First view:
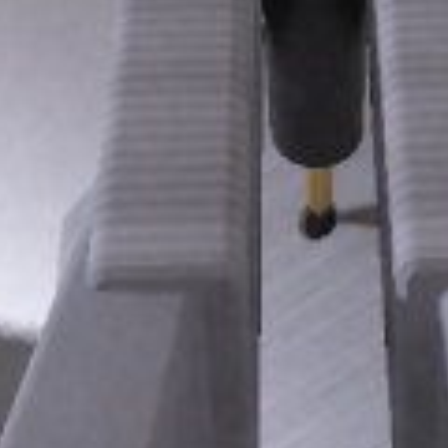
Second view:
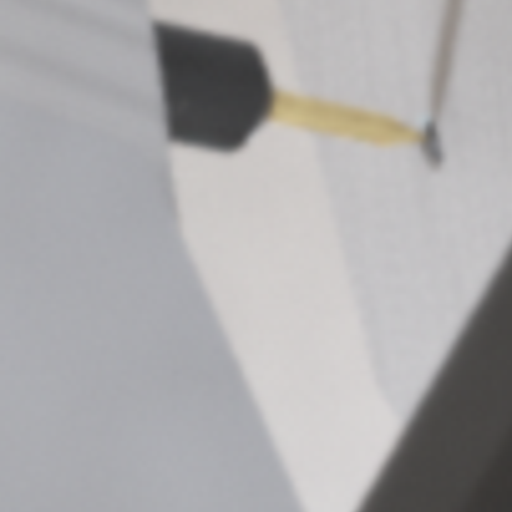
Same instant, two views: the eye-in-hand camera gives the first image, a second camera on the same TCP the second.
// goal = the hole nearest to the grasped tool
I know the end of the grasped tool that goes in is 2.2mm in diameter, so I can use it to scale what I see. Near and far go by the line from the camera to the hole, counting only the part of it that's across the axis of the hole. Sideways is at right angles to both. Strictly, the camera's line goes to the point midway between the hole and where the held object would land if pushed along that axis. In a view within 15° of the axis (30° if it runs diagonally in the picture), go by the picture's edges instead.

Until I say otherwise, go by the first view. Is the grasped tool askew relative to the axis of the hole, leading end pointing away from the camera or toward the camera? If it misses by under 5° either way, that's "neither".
Away
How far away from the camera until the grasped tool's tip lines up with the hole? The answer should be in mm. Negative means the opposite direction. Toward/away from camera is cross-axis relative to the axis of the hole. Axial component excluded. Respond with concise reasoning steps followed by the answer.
The first view: leading end at x=319, y=216, hole at x=318, y=219
The second view: leading end at x=426, y=139, hole at x=429, y=142
Let g be the gap along the axis, d the offset away from the first view's camera, and s the offset downward in the first view
s ≈ -0.3 mm
In the first view it looks 0.1 mm out along the axis: 0.61 g + 0.79 d = 0.1
In the second view it looks 0.2 mm out along the axis: 0.94 g + 0.35 d - 0.01 s = 0.2
Solving: g = 0.2 mm, d = 0.0 mm
=> 0.0
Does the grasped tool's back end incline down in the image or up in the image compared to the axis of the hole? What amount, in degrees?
20° up
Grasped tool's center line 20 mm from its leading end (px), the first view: x=316, y=94
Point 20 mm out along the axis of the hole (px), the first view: x=196, y=117
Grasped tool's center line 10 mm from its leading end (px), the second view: x=300, y=111
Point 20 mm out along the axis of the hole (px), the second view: x=142, y=209
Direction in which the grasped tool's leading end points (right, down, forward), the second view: [0.87, 0.22, 0.43]
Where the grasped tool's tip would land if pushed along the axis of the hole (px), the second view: x=429, y=138
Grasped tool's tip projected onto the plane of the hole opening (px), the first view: x=320, y=217
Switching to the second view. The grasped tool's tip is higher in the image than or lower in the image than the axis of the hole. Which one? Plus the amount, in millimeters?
0.3 mm higher
